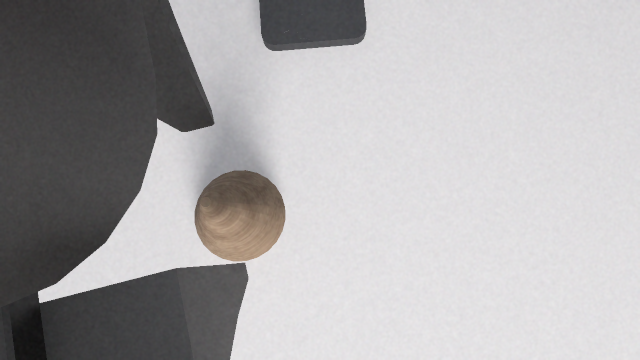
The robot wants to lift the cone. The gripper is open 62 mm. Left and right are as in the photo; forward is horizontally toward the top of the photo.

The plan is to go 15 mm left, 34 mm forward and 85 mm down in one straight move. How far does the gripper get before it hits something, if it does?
About 39 mm
